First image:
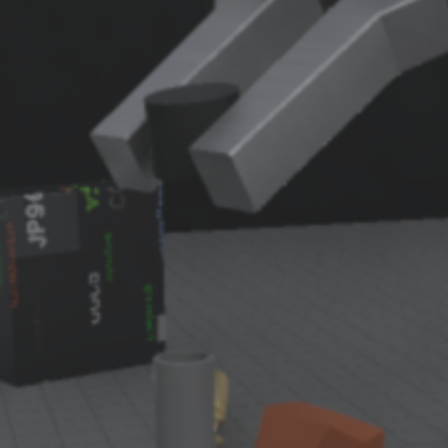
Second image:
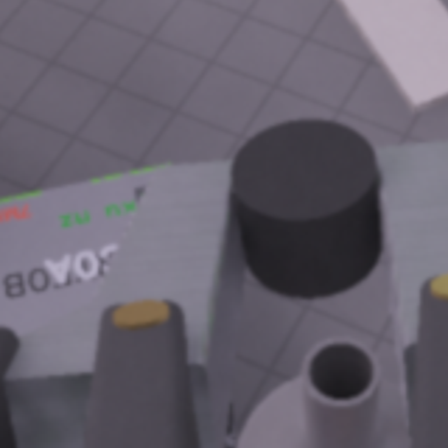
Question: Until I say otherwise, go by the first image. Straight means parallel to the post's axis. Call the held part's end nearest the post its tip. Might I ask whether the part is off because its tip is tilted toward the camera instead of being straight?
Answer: No
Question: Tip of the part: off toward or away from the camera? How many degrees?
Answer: Away, 10°
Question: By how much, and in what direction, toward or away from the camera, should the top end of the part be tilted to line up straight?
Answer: 10° away from the camera
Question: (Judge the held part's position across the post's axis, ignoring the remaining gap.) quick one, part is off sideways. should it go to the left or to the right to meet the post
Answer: to the left
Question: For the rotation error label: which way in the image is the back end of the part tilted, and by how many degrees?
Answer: Left, 5°
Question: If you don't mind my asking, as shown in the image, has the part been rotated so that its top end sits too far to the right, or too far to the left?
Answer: Its top end sits 5° too far to the left.
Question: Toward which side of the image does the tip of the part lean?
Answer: Right
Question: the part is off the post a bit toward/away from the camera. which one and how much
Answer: toward, 1.9 mm
